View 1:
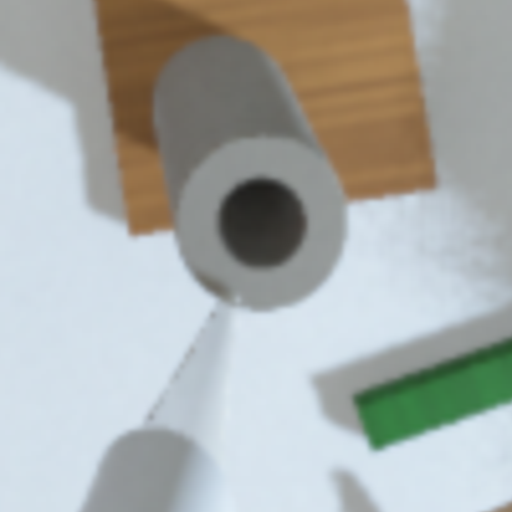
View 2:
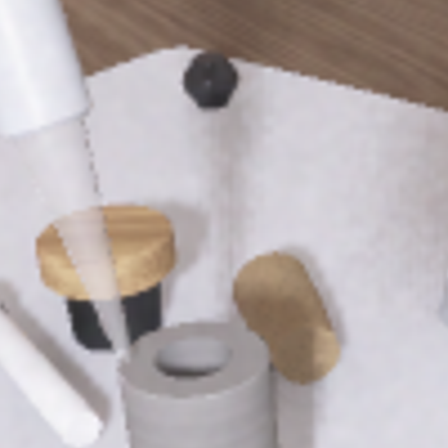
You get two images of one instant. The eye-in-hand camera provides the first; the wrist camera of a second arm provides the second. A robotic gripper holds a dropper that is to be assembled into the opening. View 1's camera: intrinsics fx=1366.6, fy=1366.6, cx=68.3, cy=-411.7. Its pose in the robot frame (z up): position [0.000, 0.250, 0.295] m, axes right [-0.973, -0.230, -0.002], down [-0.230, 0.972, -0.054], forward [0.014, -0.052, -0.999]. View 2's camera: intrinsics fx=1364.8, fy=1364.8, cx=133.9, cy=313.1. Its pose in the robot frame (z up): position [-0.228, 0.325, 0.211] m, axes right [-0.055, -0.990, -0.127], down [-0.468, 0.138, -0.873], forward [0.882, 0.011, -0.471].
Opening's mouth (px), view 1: [261, 223]
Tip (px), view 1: [231, 297]
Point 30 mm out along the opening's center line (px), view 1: [297, 329]
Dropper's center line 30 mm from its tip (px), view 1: [182, 440]
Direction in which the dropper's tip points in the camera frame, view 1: [0.30, -0.06, 0.95]
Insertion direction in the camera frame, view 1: [0.00, 0.05, 1.00]
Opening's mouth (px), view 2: [193, 357]
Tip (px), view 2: [126, 357]
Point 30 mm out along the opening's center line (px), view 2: [171, 182]
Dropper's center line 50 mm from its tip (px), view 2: [22, 51]
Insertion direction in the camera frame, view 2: [0.13, 0.87, 0.47]
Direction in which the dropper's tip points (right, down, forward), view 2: [0.31, 0.93, 0.21]
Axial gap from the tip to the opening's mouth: 0.5 mm
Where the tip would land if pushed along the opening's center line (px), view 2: [126, 360]
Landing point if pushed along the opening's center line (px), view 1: [230, 295]

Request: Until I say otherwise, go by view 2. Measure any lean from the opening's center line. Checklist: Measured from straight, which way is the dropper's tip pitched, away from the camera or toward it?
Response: The tip is pitched 15.7° toward the camera.

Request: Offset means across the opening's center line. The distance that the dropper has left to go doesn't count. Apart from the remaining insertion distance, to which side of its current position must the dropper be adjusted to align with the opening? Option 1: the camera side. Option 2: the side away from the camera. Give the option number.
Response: 1

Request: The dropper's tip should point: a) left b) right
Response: a

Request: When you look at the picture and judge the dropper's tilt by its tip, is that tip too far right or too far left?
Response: The tip is too far right.
